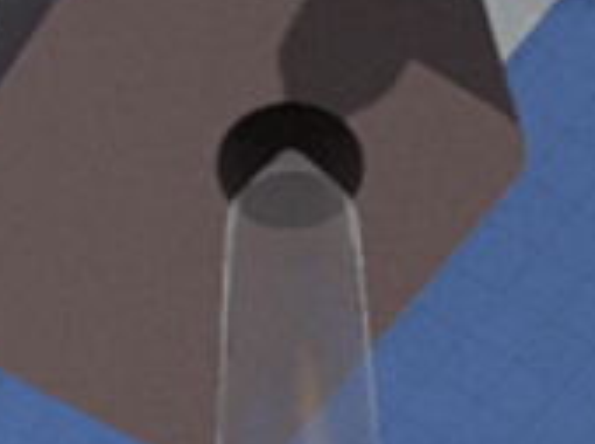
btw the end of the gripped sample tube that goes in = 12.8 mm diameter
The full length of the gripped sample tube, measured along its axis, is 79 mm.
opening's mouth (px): (290, 166)

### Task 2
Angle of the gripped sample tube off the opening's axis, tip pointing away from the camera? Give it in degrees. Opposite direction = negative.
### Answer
0
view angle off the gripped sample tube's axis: 32°
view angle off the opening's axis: 32°

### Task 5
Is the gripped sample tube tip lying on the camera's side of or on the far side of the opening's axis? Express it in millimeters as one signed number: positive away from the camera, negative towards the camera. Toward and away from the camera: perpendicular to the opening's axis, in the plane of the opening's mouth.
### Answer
-2
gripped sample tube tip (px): (290, 164)
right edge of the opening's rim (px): (364, 165)
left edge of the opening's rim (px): (215, 168)
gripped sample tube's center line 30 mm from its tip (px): (295, 350)
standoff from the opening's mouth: 3 mm

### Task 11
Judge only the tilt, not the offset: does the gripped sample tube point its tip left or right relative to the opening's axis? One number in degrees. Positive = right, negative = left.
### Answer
0
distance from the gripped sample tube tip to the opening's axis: 2 mm
